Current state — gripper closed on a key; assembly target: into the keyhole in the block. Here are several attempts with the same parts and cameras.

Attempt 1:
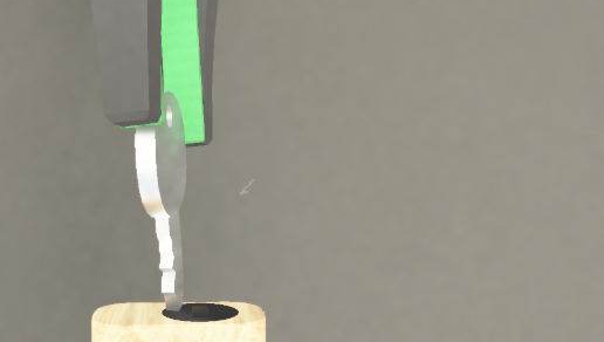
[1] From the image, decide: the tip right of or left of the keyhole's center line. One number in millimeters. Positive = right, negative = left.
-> -5
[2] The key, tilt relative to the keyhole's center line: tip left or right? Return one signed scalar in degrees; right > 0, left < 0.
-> 4
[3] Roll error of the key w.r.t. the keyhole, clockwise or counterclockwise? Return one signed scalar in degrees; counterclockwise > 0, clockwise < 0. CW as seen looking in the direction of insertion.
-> -13
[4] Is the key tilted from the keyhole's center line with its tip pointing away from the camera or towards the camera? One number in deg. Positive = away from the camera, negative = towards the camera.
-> 7
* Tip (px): (174, 308)

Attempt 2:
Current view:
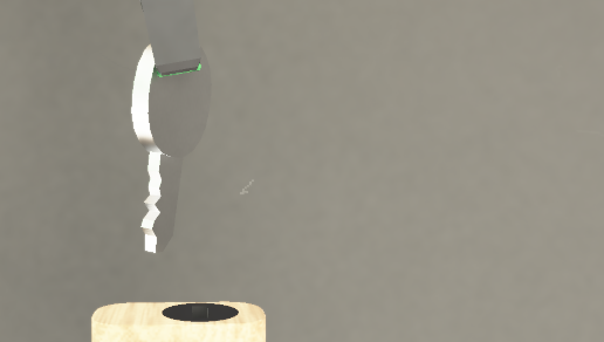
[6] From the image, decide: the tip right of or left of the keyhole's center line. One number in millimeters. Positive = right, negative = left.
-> -9
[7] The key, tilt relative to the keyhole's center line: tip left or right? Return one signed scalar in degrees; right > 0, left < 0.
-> -8
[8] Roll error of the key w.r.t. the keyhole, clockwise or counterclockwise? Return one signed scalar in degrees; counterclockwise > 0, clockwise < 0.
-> -31
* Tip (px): (154, 250)

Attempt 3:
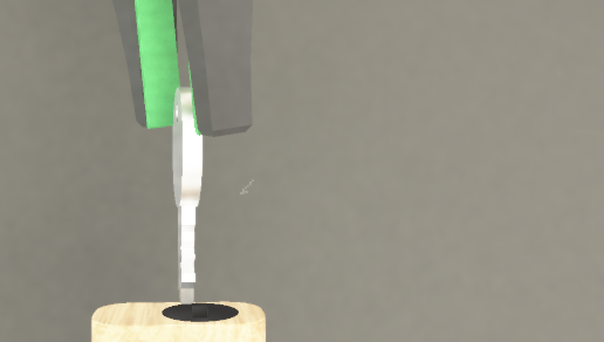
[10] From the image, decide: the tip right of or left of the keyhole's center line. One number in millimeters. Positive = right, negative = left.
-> -3
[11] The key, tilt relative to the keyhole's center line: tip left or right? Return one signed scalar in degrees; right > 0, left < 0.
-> 0
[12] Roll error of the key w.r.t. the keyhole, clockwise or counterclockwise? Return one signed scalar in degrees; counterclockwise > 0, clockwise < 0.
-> 5
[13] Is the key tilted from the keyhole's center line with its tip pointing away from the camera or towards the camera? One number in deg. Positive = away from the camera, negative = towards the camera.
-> 0
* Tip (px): (186, 302)

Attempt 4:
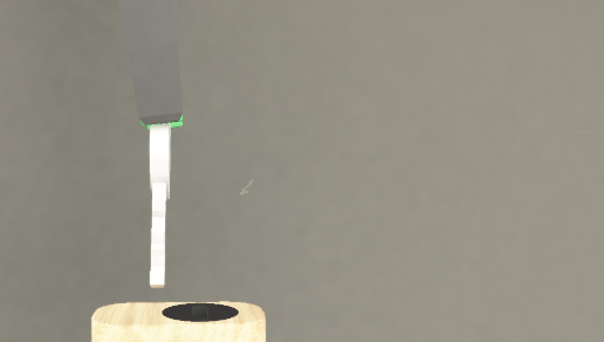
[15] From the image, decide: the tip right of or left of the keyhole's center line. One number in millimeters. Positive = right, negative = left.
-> -8
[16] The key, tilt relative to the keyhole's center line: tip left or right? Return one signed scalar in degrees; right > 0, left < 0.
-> -1
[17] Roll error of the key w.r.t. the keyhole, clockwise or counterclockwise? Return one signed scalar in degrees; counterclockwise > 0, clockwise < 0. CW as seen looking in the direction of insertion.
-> 0
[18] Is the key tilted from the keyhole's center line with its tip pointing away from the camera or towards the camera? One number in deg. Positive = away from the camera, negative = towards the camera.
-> -25
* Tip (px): (157, 286)

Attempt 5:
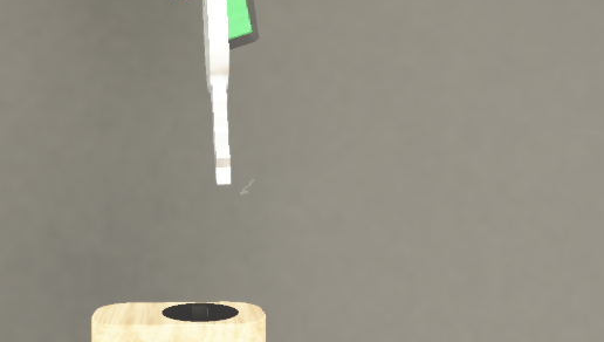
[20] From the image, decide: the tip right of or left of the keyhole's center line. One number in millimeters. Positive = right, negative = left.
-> 5
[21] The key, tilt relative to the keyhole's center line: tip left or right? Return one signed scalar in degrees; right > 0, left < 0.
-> 3
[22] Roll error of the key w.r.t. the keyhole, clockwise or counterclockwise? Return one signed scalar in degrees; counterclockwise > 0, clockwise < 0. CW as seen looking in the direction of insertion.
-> -1
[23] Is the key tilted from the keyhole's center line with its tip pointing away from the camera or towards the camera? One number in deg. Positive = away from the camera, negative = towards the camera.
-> -7
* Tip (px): (223, 184)

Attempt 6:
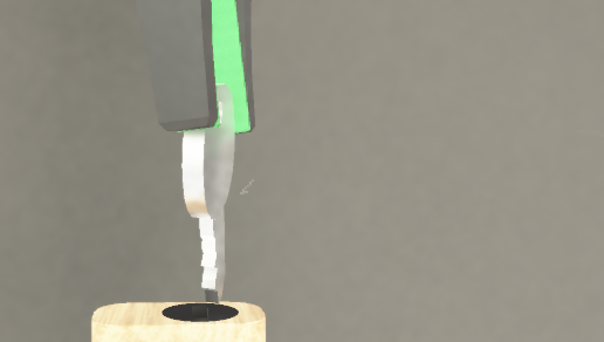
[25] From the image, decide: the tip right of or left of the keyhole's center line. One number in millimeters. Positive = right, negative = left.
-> 3
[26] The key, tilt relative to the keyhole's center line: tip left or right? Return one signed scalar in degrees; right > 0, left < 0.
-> 1
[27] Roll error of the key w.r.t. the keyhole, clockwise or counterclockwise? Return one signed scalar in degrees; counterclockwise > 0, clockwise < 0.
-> -17
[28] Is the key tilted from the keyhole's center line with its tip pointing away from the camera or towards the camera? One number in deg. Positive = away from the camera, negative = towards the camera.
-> 20
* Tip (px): (213, 298)

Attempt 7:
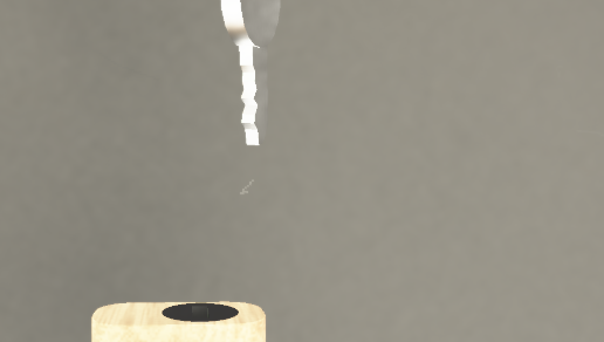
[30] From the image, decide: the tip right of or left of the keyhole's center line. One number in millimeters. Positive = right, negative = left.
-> 11
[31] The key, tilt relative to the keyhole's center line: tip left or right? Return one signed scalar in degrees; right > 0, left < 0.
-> 1
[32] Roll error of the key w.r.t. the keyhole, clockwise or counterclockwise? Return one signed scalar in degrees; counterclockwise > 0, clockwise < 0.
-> -26
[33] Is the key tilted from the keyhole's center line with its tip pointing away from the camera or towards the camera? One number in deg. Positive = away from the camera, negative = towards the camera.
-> 12
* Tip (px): (255, 143)

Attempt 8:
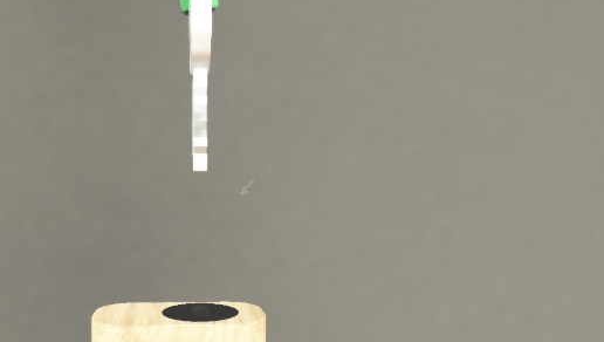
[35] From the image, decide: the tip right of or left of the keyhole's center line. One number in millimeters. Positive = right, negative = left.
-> 0
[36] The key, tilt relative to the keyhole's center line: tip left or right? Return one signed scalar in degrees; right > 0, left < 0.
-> 0
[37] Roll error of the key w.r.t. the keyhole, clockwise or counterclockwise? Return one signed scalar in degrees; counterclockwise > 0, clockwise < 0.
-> 0
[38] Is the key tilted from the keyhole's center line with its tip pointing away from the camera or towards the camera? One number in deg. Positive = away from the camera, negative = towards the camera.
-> 0
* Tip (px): (199, 170)
